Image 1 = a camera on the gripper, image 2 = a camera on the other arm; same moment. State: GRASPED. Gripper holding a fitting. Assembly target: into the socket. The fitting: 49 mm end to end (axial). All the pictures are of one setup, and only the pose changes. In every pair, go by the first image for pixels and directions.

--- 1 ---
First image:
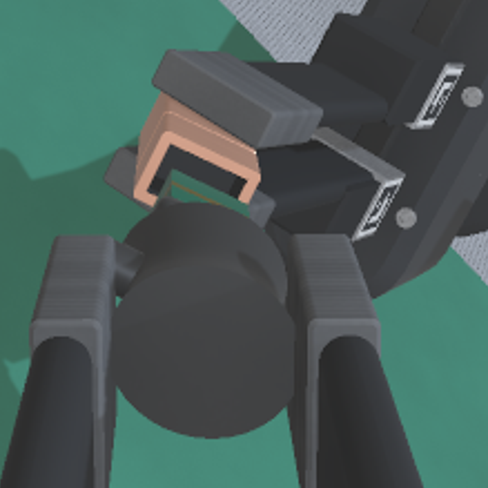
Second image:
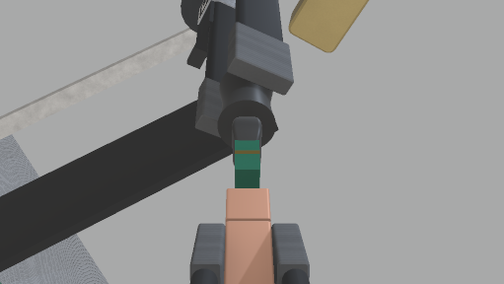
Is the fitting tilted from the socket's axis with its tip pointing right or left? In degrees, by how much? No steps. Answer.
0°
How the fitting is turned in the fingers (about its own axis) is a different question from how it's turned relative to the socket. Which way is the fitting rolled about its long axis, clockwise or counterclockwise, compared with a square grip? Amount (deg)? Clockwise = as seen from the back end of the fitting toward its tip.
27° clockwise
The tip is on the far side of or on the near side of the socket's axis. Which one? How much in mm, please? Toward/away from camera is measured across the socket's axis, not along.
0.0 mm
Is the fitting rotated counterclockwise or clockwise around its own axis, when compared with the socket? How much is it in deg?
0°
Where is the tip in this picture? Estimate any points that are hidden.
[198, 207]
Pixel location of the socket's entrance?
[196, 185]
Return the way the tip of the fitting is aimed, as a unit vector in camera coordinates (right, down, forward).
[0.01, -0.19, 0.98]

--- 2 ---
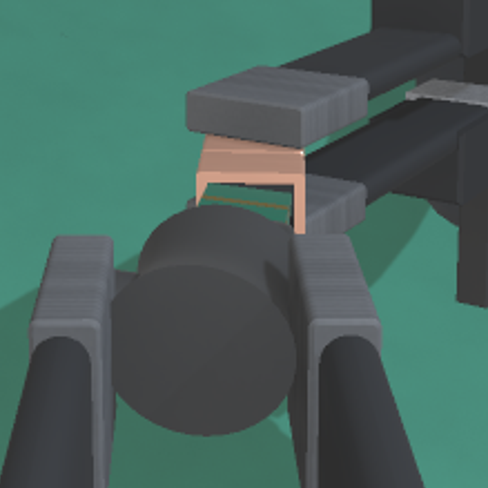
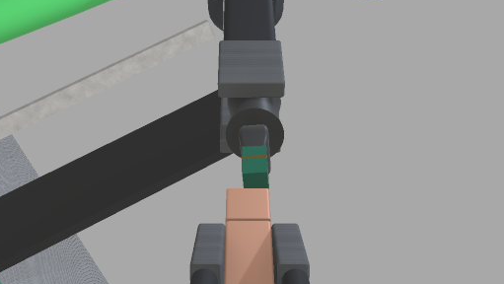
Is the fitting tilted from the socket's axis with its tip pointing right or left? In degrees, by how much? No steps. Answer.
5° right
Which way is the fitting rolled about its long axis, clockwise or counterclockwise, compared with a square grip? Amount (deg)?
5° clockwise
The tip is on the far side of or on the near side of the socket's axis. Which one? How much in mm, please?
2.6 mm to the near side
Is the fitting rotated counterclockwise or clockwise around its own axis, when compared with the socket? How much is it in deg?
5° clockwise
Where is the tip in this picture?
[248, 211]
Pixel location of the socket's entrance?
[250, 210]
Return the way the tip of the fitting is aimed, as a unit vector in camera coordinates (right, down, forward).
[0.17, -0.17, 0.97]

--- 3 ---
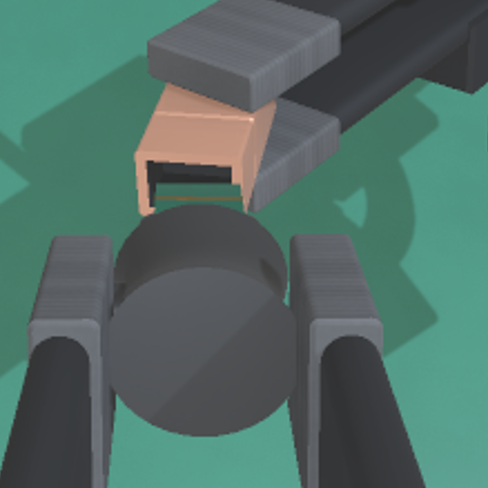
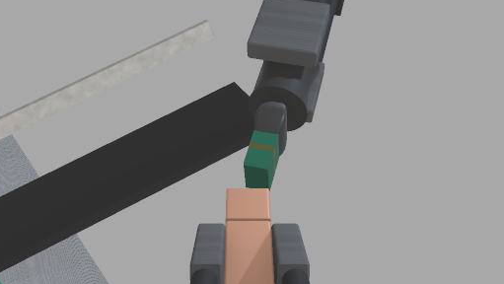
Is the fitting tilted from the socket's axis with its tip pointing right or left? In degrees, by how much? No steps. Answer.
7° left
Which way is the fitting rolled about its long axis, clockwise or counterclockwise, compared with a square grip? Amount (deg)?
1° clockwise
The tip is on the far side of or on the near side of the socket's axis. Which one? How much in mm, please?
3.6 mm to the near side
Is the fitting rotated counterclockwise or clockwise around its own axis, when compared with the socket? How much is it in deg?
2° clockwise
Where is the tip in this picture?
[197, 207]
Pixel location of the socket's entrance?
[189, 187]
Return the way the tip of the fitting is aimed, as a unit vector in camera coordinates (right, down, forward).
[0.01, -0.19, 0.98]

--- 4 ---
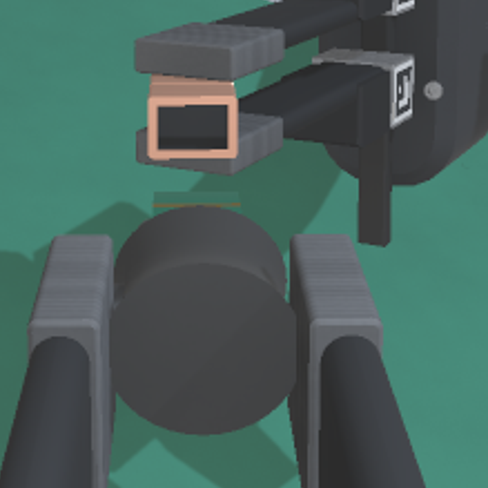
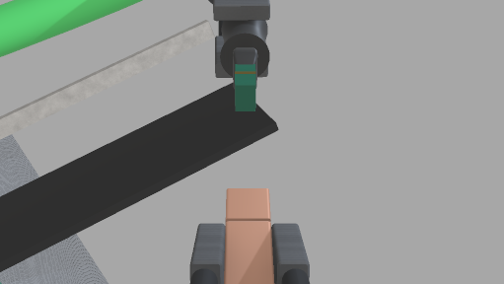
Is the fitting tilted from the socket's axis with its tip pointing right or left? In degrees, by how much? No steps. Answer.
0°
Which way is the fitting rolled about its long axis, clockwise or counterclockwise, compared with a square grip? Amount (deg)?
0°
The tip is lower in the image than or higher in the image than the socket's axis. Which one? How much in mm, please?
0.3 mm lower
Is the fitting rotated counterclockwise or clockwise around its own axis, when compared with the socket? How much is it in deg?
0°
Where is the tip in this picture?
[195, 215]
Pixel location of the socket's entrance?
[192, 127]
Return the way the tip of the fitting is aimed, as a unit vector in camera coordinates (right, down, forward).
[0.00, -0.16, 0.99]

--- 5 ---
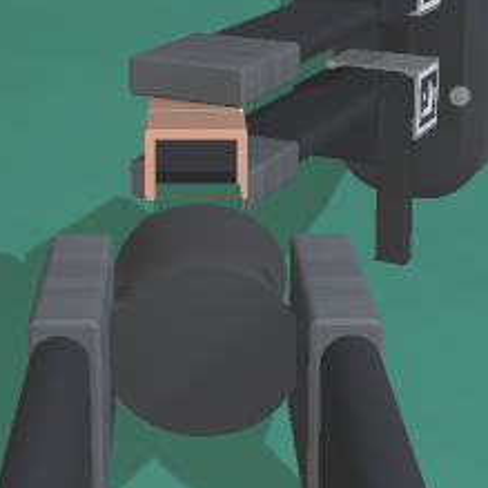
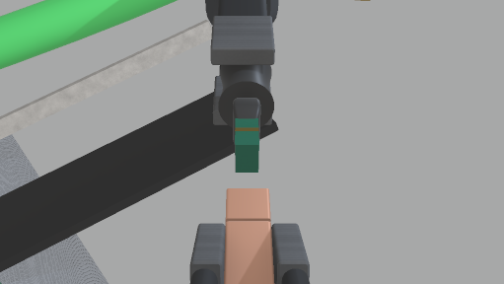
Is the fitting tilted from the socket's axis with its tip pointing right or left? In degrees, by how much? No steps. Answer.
0°
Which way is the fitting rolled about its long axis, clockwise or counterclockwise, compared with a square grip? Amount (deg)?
0°
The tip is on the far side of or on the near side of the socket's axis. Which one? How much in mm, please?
0.0 mm
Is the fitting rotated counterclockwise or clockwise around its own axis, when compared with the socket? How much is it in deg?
0°
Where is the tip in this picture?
[197, 207]
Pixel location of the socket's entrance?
[196, 164]
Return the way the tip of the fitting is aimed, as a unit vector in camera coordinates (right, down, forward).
[0.01, -0.19, 0.98]
